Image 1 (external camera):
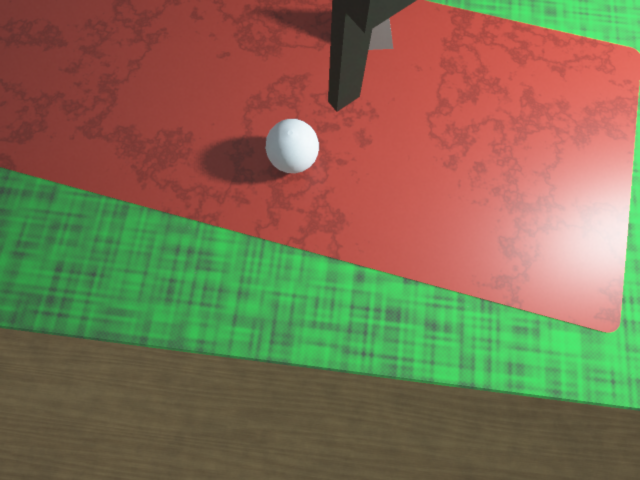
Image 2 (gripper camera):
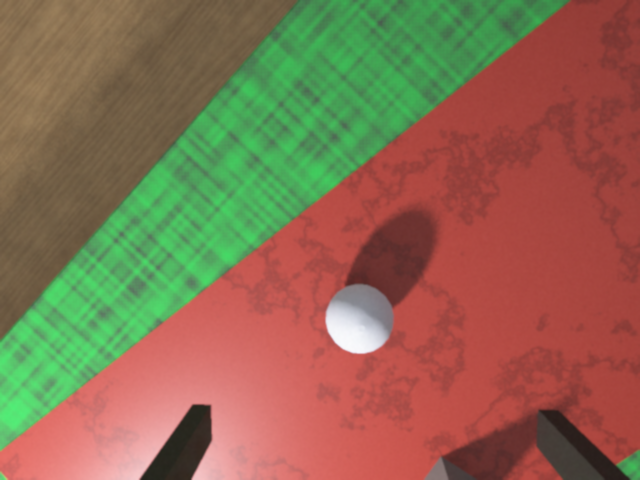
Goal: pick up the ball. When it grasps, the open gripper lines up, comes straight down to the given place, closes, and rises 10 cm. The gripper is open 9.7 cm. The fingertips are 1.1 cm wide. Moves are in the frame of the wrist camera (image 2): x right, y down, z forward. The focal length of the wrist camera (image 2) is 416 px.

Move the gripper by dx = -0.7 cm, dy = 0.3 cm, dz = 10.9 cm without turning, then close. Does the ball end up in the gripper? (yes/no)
no

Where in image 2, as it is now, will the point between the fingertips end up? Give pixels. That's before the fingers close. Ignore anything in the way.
(335, 343)

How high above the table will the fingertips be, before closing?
3.5 cm

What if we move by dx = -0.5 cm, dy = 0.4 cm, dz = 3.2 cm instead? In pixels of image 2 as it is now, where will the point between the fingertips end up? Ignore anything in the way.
(347, 396)

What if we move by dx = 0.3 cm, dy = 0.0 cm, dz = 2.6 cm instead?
(371, 393)
